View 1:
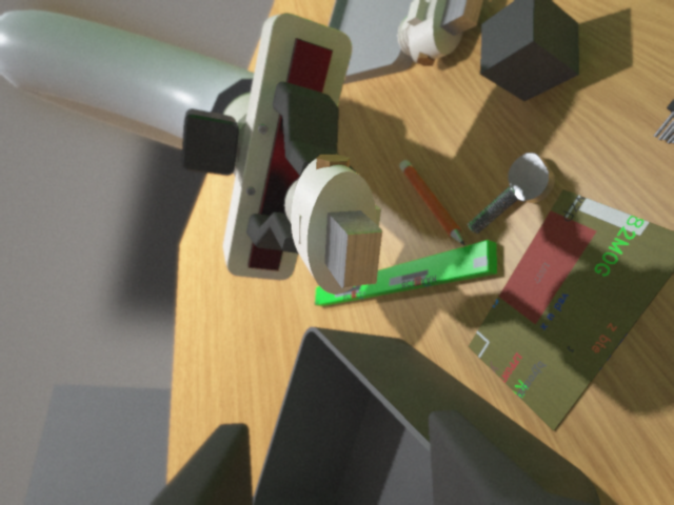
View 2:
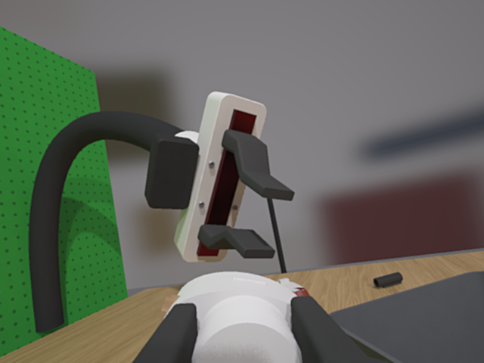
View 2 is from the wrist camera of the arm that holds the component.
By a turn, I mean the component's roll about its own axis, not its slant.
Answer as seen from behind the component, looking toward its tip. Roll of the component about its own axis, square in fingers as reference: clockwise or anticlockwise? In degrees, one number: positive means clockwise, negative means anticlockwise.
12
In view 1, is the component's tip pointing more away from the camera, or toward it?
toward
